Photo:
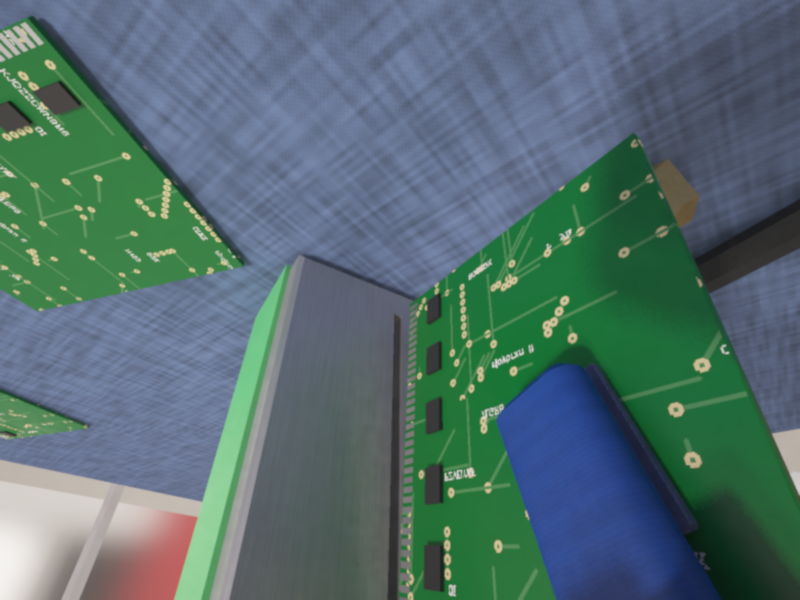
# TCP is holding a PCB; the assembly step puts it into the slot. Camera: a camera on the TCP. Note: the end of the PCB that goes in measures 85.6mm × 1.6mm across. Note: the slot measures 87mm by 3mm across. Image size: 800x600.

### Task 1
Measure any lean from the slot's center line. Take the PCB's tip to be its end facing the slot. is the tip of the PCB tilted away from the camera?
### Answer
yes
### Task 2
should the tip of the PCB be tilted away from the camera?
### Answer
no
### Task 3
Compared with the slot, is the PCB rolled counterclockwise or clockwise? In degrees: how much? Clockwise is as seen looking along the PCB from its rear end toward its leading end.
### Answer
counterclockwise, 1 degree
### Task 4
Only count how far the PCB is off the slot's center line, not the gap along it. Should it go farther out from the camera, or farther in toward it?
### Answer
Farther out from the camera, 1.4 mm.
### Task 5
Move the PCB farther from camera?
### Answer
Yes
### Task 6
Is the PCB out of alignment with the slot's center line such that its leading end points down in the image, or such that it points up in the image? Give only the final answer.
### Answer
up
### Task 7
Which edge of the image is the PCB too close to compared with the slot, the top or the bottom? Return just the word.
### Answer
bottom
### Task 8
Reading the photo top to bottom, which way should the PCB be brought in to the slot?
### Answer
Toward the top
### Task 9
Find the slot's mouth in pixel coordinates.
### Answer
(396, 455)
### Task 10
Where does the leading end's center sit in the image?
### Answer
(406, 457)
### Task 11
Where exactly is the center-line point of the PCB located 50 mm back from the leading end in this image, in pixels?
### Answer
(594, 406)
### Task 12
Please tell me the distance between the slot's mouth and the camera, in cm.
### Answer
10.8 cm
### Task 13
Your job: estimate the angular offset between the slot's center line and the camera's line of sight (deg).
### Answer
35 degrees
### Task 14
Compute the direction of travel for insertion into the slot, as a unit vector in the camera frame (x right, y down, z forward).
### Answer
[-0.52, 0.52, 0.67]
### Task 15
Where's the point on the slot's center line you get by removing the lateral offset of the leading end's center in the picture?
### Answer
(408, 449)
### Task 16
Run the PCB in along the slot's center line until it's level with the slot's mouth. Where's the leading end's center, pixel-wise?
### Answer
(394, 463)
